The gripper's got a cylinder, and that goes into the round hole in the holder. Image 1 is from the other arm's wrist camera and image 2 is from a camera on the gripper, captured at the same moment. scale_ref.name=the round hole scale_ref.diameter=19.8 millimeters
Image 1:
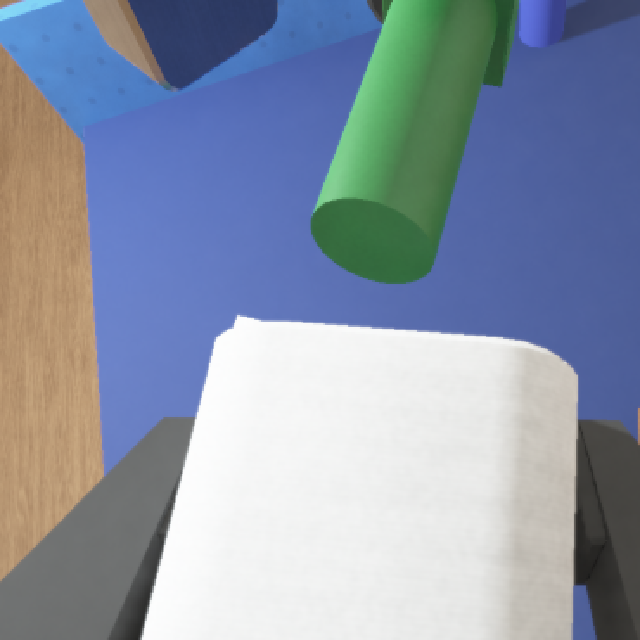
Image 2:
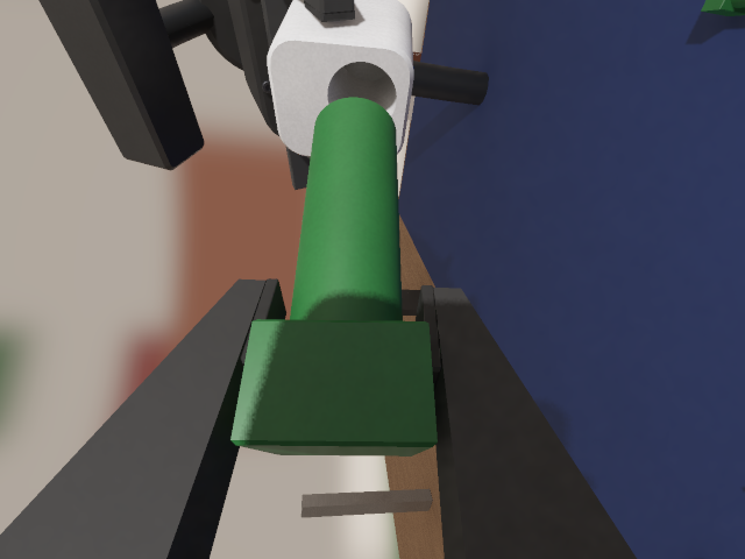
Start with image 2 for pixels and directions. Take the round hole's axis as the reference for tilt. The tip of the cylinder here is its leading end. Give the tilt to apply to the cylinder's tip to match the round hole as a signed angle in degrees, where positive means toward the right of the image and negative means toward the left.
+3°

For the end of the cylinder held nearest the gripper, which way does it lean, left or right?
right

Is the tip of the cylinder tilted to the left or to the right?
The tip is tilted to the left.

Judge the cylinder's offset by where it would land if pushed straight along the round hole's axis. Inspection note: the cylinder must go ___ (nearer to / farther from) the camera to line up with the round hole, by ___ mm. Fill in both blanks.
Farther from, 5.1 mm

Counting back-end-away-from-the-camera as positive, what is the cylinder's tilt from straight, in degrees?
6 degrees
